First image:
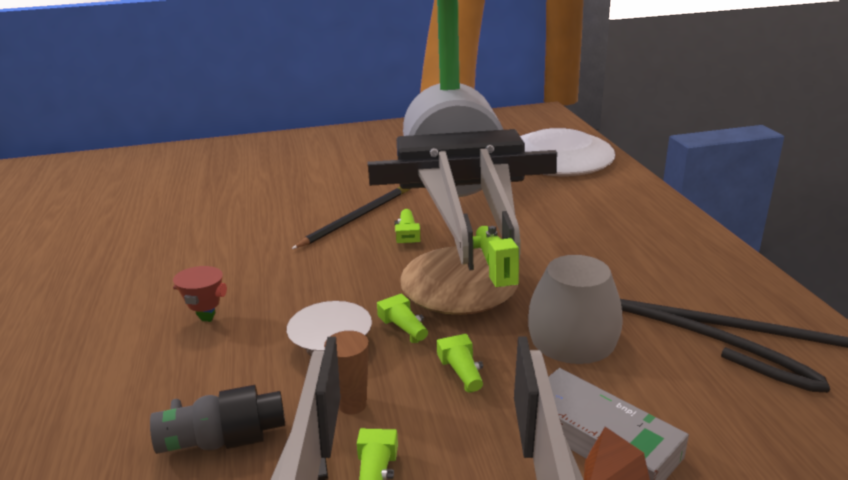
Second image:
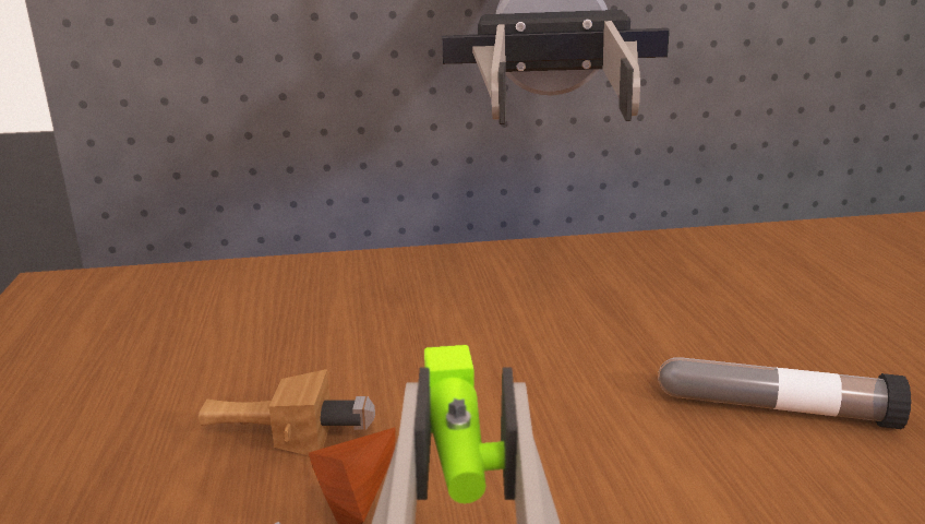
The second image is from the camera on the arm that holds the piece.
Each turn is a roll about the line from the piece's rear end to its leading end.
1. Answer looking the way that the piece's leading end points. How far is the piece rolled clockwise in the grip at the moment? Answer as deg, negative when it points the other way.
0

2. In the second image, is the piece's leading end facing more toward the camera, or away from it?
away
